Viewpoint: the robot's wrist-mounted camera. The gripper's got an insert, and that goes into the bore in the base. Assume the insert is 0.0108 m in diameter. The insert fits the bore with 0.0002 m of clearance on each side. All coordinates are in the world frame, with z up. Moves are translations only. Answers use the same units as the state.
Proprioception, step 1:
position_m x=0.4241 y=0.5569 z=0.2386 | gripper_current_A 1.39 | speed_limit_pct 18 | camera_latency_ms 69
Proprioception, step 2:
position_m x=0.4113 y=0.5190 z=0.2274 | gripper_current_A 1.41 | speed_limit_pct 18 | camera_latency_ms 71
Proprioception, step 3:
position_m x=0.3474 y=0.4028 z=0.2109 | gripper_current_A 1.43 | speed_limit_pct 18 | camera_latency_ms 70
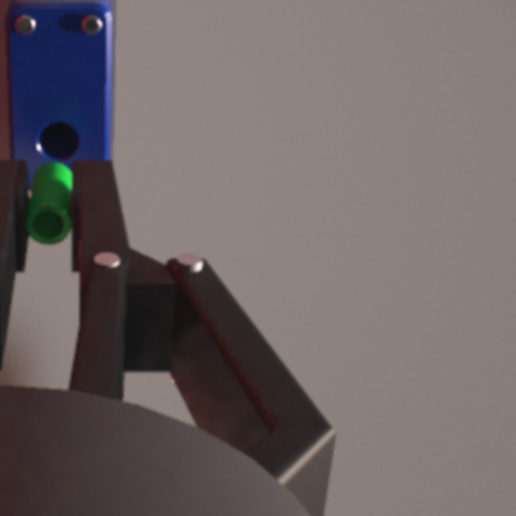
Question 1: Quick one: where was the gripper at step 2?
x=0.4113 y=0.5190 z=0.2274
